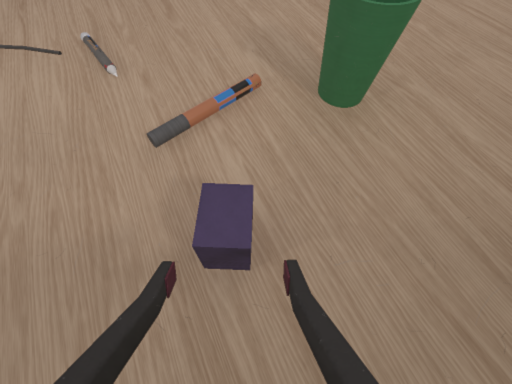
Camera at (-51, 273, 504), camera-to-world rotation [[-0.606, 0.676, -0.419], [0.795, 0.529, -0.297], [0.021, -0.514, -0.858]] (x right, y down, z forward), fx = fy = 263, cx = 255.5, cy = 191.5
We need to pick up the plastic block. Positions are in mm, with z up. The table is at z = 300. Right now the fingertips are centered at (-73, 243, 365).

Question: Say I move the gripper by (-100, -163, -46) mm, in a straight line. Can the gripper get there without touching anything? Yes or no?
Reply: No

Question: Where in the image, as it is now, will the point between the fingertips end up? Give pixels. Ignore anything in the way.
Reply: (173, 103)
